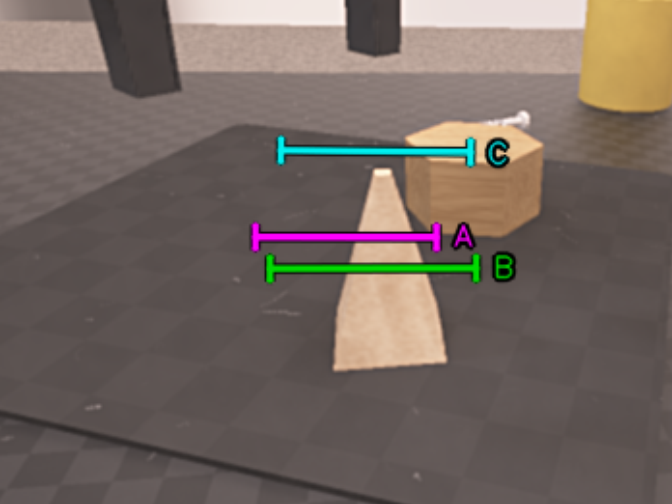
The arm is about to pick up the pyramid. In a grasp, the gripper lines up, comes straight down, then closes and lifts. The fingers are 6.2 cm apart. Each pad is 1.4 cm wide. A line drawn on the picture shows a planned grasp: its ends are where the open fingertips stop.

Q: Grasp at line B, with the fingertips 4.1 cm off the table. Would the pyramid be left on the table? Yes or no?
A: Yes
